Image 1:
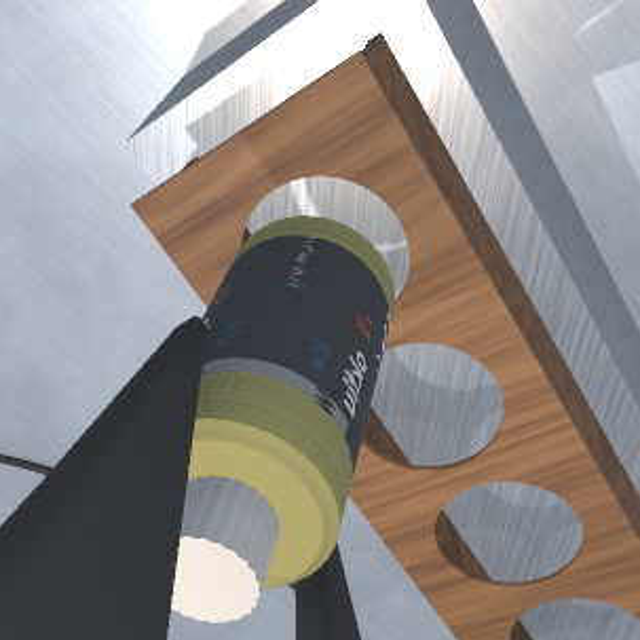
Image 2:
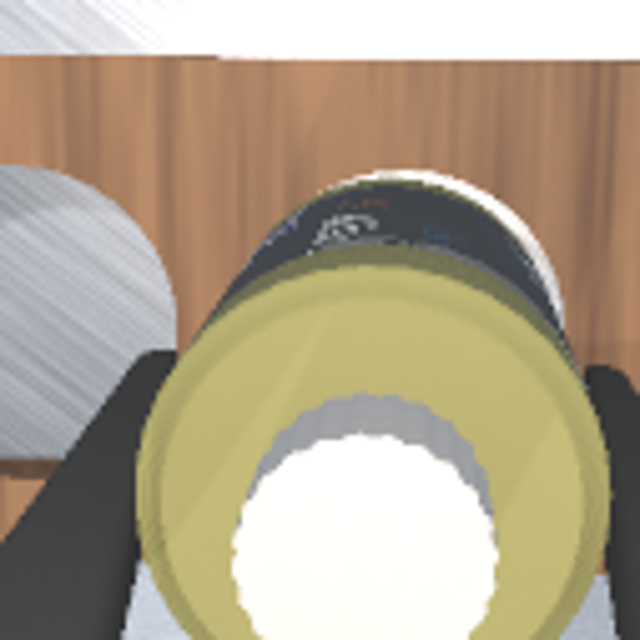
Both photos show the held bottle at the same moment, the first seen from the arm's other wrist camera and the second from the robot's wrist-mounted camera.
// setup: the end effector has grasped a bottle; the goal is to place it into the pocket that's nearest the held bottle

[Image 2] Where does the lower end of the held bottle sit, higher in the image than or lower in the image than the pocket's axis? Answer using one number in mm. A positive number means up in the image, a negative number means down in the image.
1.2
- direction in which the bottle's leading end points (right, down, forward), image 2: [0.05, -0.29, 0.96]
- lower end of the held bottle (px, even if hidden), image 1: (312, 290)
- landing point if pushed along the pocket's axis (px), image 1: (321, 266)
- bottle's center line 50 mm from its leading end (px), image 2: (376, 456)
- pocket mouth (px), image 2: (402, 333)
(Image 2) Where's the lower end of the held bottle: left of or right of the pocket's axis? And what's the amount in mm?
left, 1.0 mm
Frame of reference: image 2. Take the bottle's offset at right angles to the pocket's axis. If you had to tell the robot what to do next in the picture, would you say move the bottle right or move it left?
I'd say move it right.
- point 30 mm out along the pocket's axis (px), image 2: (396, 390)
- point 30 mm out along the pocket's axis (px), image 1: (292, 341)
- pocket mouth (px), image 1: (323, 259)
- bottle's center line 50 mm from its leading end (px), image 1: (250, 452)
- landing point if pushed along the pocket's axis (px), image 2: (393, 322)
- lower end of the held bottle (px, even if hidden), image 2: (391, 338)
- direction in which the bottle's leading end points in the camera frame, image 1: [0.25, -0.65, 0.72]
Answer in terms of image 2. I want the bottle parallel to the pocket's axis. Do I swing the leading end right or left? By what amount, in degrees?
right, 0.3°
